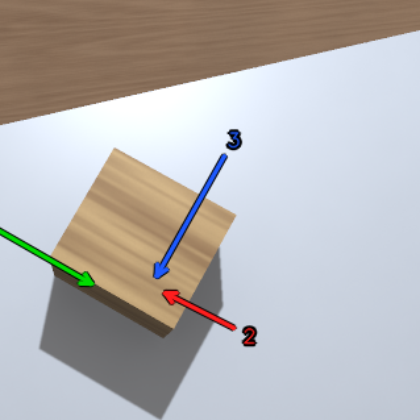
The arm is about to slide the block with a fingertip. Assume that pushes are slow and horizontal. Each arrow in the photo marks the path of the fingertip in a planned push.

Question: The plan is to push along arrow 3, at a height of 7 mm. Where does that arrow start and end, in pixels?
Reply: From (224, 156) to (156, 276)

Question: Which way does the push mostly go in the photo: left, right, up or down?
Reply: down

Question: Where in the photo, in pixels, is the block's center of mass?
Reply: (139, 247)

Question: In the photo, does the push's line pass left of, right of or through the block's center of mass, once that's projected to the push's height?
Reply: Right of it

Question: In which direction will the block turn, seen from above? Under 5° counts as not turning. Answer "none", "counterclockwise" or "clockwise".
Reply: clockwise
